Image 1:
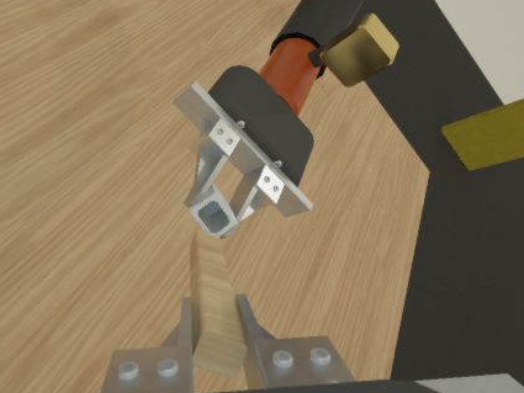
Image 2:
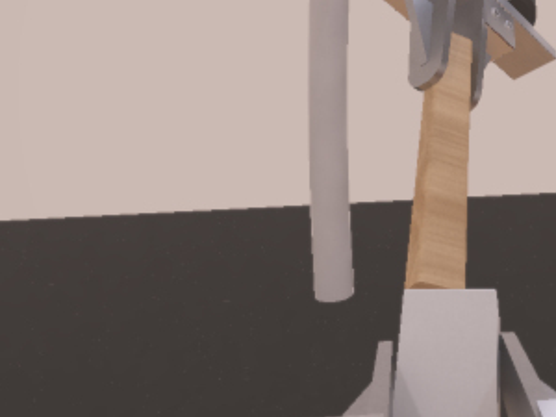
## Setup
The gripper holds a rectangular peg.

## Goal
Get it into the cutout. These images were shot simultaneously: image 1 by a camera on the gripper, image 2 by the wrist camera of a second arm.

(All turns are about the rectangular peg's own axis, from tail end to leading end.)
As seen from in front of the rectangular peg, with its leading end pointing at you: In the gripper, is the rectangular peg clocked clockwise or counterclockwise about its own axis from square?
counterclockwise
